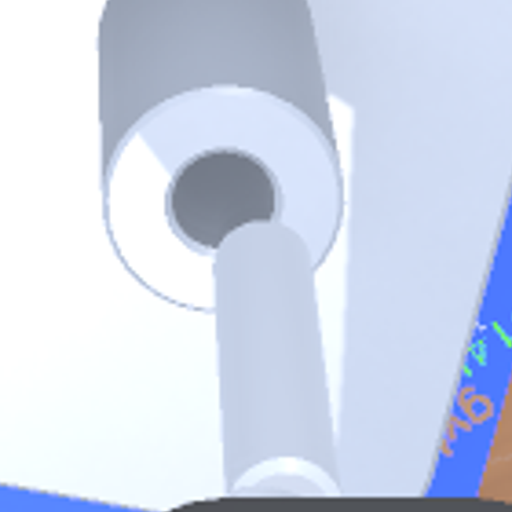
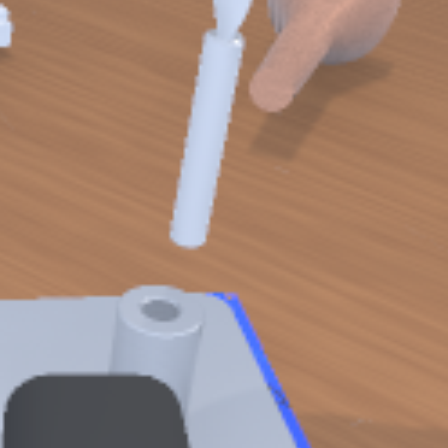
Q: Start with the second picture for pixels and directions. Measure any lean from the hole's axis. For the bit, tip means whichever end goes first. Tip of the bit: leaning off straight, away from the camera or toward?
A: Toward

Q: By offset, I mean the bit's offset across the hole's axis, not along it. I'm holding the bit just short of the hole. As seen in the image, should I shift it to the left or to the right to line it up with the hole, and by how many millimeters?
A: To the left, 2 mm

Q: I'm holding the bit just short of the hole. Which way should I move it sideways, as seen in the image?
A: Left.
